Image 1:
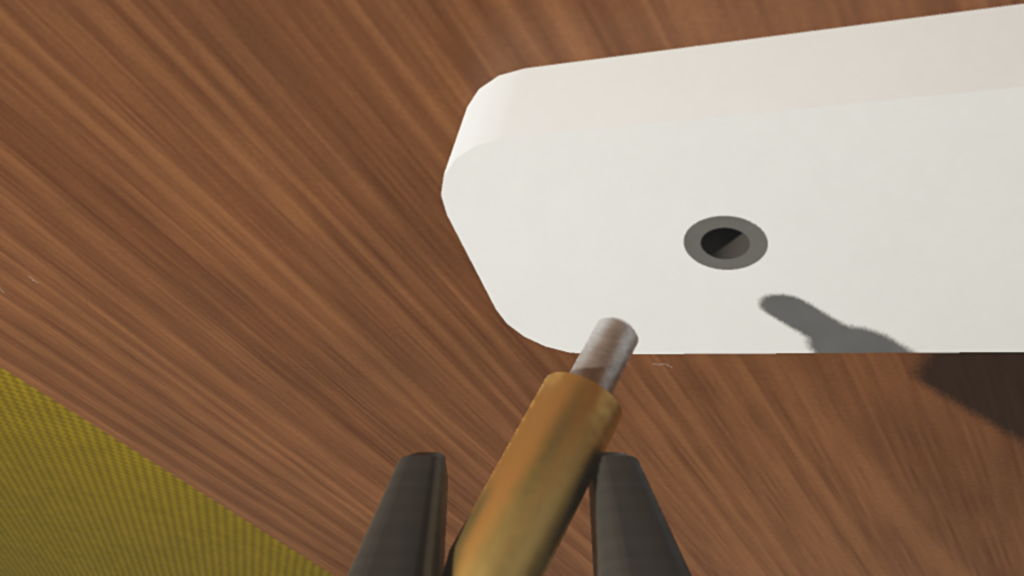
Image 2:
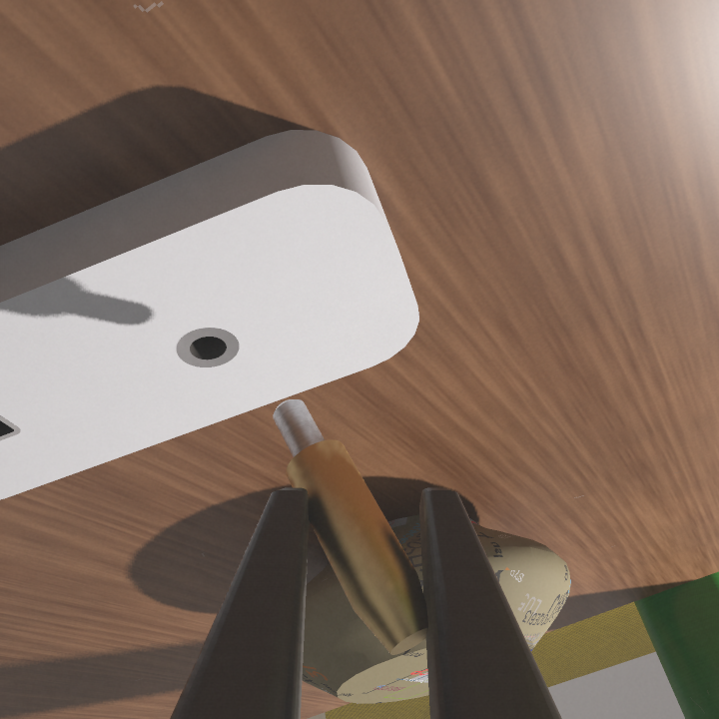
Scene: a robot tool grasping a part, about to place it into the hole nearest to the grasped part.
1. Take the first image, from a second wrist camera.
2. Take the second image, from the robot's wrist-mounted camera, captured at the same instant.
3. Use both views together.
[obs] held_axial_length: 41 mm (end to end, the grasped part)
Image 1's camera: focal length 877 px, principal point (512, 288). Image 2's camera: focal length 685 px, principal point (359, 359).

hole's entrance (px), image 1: (725, 243)
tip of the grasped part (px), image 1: (620, 327)
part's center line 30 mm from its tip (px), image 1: (506, 544)
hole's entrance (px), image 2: (208, 348)
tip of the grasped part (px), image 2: (286, 407)
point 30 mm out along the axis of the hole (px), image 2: (221, 504)
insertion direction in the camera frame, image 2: [-0.20, -0.77, 0.60]
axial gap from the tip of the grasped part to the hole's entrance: 15 mm
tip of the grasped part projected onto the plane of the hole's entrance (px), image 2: (274, 335)
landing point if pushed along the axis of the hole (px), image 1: (634, 233)

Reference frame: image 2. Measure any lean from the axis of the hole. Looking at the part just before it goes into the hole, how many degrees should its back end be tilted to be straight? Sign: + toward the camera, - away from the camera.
-1.5°

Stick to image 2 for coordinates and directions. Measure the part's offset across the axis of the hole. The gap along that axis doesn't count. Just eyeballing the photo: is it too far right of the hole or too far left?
It's too far right.

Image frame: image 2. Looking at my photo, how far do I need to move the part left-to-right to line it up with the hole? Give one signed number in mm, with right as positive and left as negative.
-12 mm

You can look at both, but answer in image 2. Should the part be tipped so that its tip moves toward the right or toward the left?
Its tip should move toward the right.

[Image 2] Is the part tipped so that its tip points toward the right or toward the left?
Its tip points toward the left.

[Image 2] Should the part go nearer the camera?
No

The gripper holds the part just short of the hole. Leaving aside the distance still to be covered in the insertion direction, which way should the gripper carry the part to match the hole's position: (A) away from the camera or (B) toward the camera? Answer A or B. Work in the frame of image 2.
A

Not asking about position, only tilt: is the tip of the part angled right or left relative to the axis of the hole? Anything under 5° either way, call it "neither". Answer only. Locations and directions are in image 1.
right

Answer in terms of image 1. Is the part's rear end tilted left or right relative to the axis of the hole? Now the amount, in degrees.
left, 15.5°
